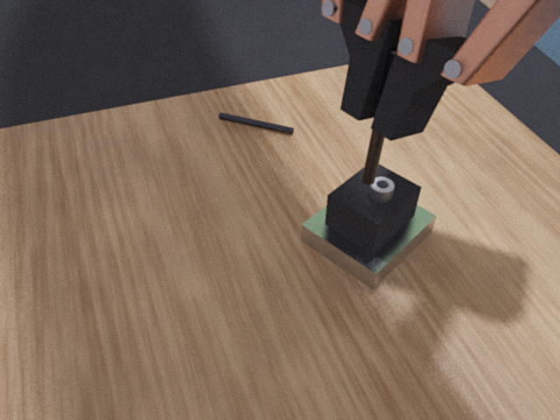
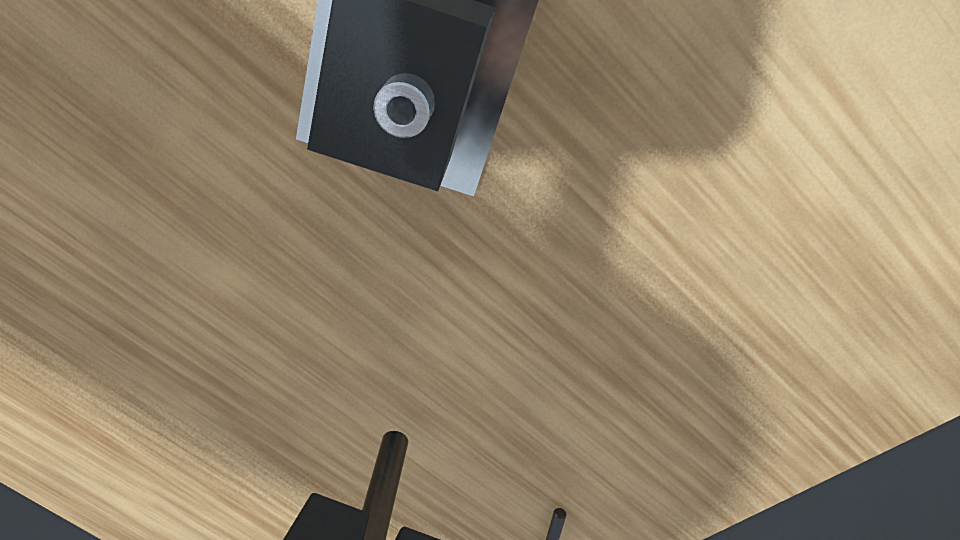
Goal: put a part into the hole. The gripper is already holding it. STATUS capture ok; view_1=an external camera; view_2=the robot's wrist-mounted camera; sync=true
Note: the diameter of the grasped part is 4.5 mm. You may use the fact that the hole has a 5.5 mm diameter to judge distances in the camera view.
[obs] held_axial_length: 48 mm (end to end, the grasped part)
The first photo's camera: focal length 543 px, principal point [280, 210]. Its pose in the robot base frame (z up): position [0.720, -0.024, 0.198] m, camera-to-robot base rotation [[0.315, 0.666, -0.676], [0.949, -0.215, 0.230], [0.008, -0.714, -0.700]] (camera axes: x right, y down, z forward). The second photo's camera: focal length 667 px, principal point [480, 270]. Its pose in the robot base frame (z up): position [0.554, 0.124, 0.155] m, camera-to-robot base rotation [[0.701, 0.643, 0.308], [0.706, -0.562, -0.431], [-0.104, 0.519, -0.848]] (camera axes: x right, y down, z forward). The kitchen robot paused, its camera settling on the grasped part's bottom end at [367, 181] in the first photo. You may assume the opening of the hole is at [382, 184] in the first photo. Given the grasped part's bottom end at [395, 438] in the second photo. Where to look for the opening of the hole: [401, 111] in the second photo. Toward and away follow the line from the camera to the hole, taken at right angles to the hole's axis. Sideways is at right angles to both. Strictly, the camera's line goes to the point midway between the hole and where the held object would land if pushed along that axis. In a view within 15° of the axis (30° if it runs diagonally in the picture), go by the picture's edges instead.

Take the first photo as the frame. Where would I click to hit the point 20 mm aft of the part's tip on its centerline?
[378, 133]
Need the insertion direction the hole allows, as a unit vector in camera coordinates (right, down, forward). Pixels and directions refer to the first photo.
[-0.01, 0.71, 0.70]
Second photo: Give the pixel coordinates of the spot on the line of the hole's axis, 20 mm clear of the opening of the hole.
[375, 151]
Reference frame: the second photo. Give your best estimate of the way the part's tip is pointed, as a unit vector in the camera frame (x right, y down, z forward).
[0.07, -0.48, 0.88]
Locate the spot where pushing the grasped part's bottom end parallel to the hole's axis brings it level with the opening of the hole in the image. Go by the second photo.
[432, 310]
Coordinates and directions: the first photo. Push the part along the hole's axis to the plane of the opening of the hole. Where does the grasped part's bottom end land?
[356, 255]
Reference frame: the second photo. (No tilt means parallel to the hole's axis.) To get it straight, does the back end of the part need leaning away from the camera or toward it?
Away from the camera
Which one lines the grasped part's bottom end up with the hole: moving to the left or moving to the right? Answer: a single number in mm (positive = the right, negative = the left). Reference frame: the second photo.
-21
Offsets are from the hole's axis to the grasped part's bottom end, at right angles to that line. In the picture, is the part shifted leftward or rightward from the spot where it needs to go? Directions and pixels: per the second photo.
It's shifted rightward.
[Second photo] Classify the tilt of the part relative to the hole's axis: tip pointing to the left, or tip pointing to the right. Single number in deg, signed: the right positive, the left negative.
-1
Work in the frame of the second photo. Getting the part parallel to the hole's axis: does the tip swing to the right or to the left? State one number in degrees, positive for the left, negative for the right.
-1
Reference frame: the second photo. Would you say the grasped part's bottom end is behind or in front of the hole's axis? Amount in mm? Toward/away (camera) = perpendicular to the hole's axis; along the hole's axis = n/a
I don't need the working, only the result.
40 mm behind
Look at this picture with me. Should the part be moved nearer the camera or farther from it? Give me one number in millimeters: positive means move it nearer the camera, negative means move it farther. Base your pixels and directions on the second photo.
+40 mm
